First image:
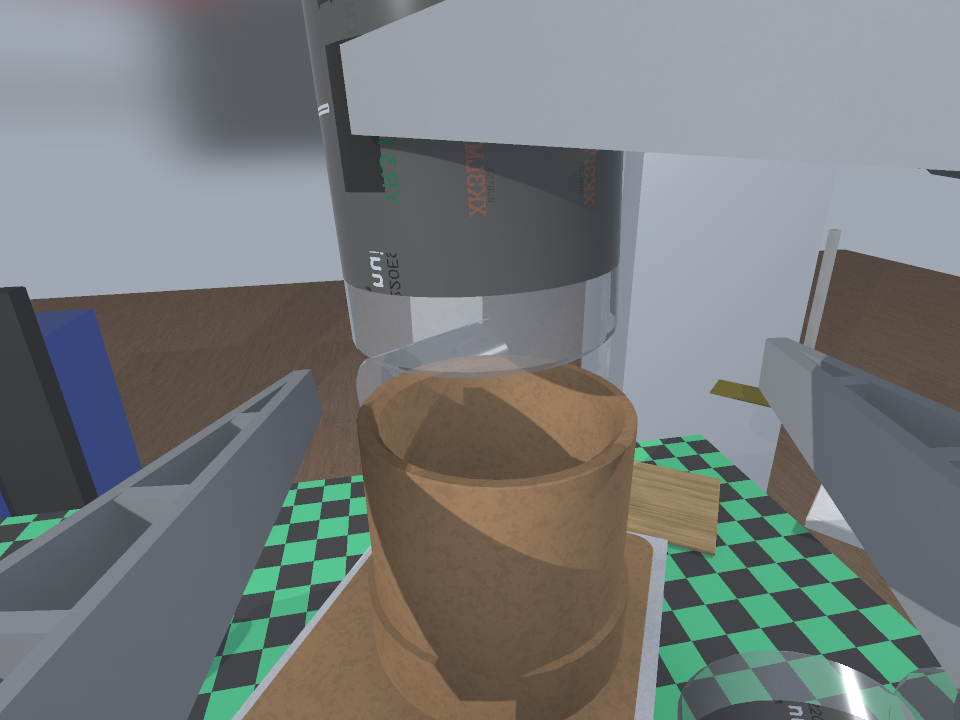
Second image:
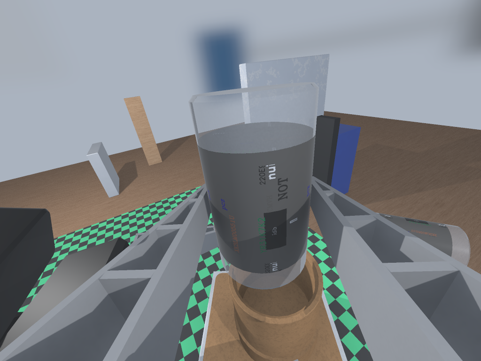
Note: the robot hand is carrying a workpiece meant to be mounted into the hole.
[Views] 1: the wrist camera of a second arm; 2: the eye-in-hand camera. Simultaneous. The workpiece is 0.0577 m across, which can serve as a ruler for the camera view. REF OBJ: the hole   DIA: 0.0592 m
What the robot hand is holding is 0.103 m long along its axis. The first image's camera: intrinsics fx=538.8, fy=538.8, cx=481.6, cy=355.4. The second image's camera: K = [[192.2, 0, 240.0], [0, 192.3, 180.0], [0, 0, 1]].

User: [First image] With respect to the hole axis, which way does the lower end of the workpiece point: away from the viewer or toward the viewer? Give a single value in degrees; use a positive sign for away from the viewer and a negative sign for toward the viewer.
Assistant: -1.3
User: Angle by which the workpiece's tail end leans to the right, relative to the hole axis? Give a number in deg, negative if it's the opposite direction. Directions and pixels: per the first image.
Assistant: -2.2
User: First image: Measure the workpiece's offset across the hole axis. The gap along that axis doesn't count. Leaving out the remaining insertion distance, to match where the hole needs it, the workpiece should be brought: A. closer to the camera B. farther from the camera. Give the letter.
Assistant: B
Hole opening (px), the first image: (496, 405)
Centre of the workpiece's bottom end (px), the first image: (484, 330)
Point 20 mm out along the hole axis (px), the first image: (495, 330)
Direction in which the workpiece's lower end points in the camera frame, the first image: [0.06, 0.93, 0.36]
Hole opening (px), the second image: (273, 271)
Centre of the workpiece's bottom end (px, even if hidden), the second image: (262, 251)
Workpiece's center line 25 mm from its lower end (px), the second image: (260, 223)
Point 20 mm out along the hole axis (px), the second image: (272, 253)
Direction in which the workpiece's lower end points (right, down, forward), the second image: [0.10, 0.89, 0.45]
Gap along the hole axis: 22 mm
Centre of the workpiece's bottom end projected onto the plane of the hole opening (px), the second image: (264, 271)
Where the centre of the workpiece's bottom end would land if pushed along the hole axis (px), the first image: (486, 418)
